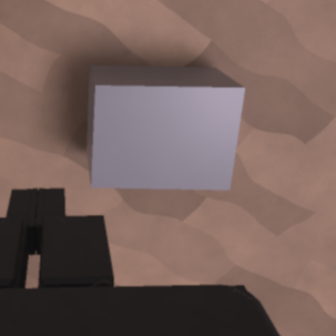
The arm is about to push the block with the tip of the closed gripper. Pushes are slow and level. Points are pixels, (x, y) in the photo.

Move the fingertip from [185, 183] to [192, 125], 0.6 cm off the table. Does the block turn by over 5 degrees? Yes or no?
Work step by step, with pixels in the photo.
In the photo, it goes mostly up.
The center of mass is at [156, 124]. Projected to the push's height, it's at [150, 115].
The push's line passes right of the center of mass.
Pushing up, right of the center of mass, turns it counterclockwise.
Answer: Yes
